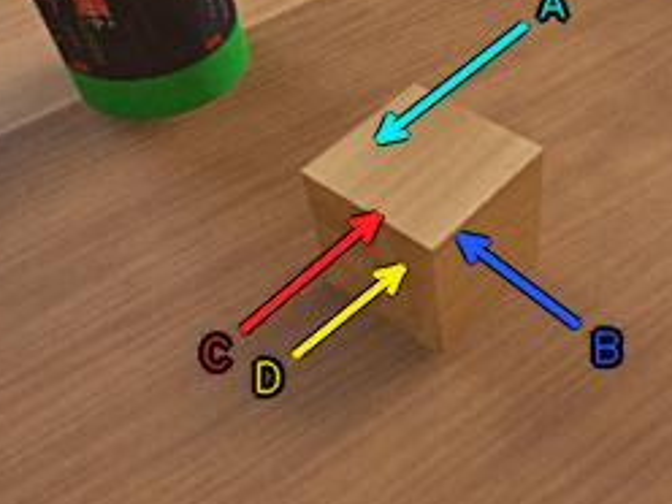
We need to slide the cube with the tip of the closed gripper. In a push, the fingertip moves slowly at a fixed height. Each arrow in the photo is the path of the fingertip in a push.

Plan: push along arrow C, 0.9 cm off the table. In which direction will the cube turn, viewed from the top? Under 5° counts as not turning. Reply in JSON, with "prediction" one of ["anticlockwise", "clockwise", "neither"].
{"prediction": "clockwise"}
